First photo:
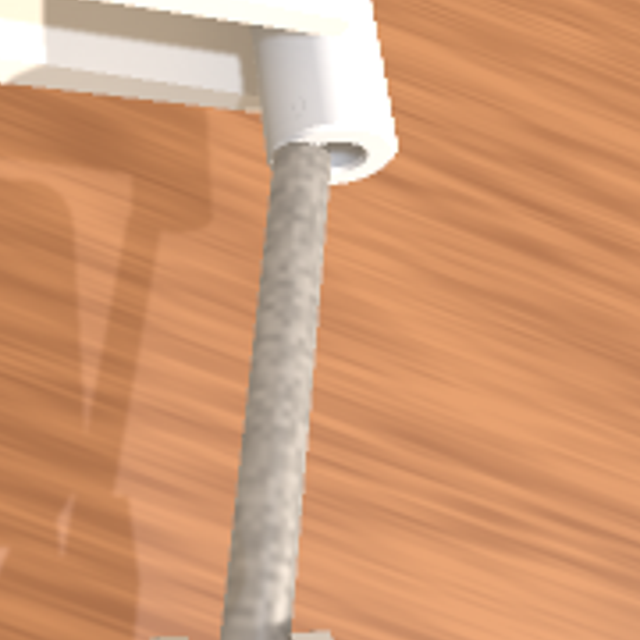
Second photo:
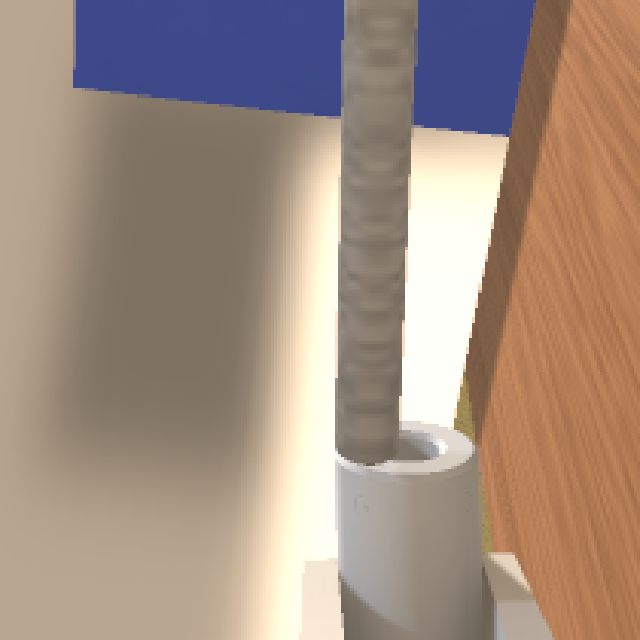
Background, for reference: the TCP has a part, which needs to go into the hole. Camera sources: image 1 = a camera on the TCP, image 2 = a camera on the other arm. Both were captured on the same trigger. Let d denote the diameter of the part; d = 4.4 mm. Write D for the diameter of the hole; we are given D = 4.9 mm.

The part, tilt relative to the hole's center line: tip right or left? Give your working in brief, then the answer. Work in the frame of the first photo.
Tip at (302, 154)
30 mm back along its center line: (263, 553)
If it were straight, that would be at (359, 560)
The difference has a component of 93.7 px left
At about 15.43 px/mm, that's 93.7 / 15.43 = 6.1 mm
Its back end leans asin(6.1 / 30) = 12° that way, so its tip points right
Answer: right
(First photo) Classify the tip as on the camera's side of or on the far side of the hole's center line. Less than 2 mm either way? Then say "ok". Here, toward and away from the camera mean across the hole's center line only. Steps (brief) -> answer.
The first photo: tip at (302, 154), hole at (332, 158)
The second photo: tip at (366, 447), hole at (405, 445)
Let g be the gap along the axis, d the offset away from the first photo's camera, and s the offset to the right in the first photo
s ≈ -2.2 mm
In the first photo it looks -0.6 mm out along the axis: 0.89 g + 0.45 d + 0.01 s = -0.6
In the second photo it looks -2.7 mm across the axis (right is positive): 0.88 d - 0.48 s = -2.7
Solving: g = 1.5 mm, d = -4.3 mm
Answer: camera's side
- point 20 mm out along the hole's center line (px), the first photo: (369, 402)
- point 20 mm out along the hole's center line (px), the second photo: (399, 169)
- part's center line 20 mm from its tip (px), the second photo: (375, 171)
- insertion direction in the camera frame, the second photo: [0.03, 1.00, 0.07]
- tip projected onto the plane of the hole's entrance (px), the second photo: (367, 468)
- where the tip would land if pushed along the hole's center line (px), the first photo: (300, 138)
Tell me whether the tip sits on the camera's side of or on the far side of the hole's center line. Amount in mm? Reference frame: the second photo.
3.9 mm to the camera's side
